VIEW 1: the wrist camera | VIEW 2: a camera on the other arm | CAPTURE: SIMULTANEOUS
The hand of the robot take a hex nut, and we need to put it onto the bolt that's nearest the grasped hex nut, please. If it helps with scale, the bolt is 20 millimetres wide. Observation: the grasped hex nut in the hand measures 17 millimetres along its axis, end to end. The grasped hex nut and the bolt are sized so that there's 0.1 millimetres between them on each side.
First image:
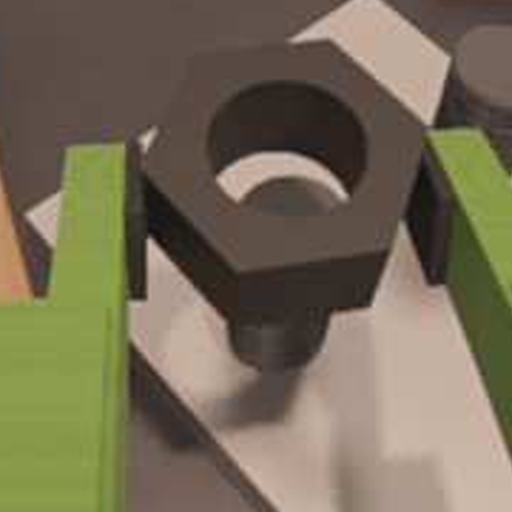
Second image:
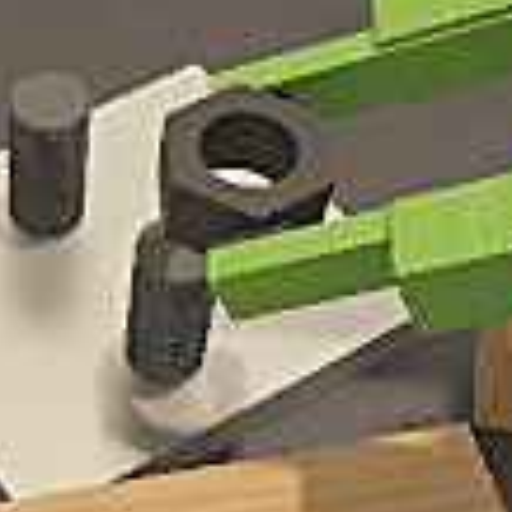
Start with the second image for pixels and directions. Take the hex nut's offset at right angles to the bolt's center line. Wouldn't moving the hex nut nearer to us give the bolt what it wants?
No
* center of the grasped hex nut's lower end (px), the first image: [278, 214]
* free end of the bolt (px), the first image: [293, 223]
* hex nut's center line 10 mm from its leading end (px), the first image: [283, 175]
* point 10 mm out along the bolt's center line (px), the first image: [298, 189]
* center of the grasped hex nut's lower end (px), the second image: [236, 205]
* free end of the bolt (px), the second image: [179, 246]
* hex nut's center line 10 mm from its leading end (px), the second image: [243, 172]
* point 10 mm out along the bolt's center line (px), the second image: [183, 216]
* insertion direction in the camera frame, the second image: [-0.03, 0.56, 0.83]
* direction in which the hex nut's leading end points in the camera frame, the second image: [-0.05, 0.56, 0.82]
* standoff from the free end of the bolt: 19.7 mm
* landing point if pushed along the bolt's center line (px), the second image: [225, 265]
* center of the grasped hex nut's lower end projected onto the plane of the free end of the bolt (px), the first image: [269, 281]

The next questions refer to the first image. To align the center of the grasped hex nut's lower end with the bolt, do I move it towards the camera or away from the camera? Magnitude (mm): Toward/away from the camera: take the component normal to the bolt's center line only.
10.8 mm away

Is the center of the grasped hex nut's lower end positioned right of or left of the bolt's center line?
left

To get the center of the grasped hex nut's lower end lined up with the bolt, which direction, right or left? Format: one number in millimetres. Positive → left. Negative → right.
-2.4
